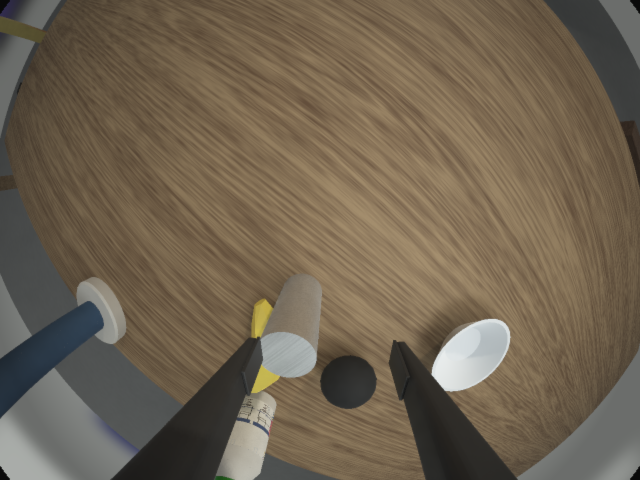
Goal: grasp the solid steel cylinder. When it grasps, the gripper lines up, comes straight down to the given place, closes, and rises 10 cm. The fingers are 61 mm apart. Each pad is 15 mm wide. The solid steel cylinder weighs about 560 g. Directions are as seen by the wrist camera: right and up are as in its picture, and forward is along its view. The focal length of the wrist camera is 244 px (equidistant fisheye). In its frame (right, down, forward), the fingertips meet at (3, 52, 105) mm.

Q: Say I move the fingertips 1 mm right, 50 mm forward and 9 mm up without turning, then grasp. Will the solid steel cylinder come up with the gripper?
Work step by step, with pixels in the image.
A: Open fingertips: (279, 304) and (371, 306)
Their height above the table: 45 mm
Way in: a finger hits the solid steel cylinder at (264, 348).
Answer: No
